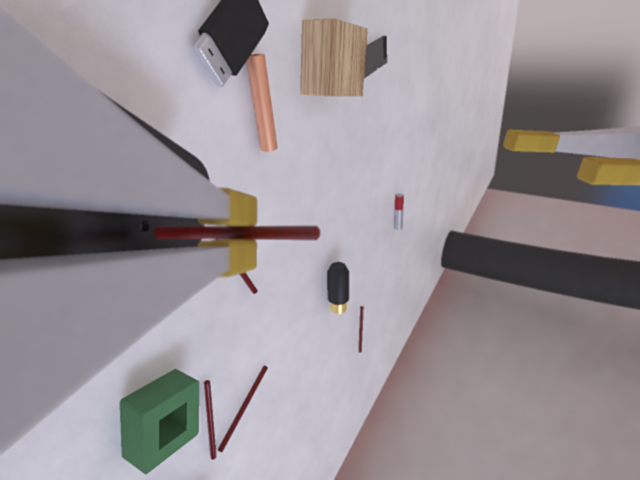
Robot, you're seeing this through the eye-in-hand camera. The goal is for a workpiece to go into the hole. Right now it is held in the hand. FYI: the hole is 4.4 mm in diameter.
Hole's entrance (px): (144, 226)
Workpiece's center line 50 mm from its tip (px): (275, 232)
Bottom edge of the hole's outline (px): (145, 232)
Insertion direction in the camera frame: [-0.90, 0.03, 0.43]
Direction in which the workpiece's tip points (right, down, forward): [-0.87, -0.01, 0.50]
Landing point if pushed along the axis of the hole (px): (142, 233)

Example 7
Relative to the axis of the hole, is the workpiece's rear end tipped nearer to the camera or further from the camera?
Nearer

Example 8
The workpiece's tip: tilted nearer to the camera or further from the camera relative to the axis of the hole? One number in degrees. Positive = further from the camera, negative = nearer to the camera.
5

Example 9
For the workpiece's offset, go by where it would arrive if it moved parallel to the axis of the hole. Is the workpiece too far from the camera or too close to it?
Too close to the camera, by 1.3 mm.

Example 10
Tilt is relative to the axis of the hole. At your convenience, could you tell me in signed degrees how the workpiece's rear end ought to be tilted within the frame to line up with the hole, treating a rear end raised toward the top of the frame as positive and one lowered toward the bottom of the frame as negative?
+2°

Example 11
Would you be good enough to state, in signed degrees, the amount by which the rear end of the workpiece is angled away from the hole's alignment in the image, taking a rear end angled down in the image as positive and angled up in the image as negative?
+2°
